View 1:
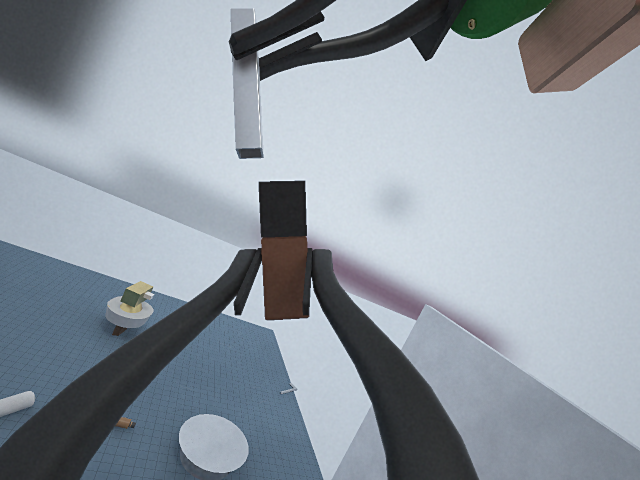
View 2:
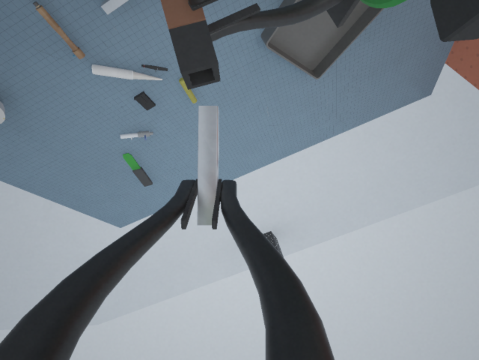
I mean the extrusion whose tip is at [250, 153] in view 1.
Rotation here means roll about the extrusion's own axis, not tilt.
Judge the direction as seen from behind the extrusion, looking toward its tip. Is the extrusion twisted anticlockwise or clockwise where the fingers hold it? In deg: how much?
0.0 degrees

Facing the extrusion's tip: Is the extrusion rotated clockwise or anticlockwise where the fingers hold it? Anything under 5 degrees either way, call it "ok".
ok

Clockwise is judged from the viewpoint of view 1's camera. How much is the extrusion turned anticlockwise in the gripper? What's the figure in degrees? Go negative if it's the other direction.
0.0
